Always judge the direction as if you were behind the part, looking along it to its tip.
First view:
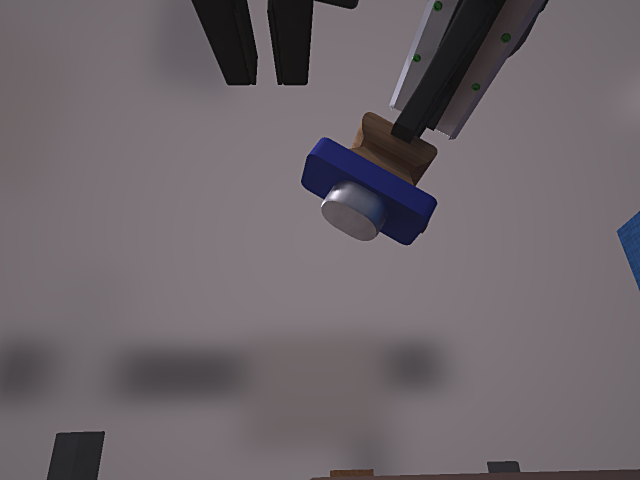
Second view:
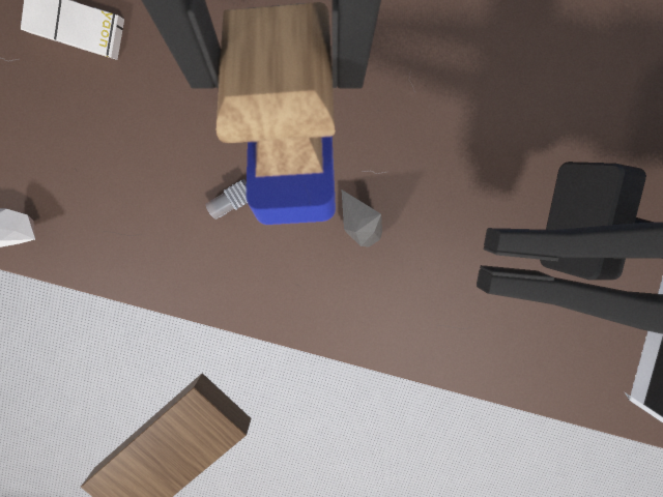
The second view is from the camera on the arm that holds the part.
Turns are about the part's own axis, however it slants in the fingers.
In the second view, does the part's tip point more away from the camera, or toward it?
Away
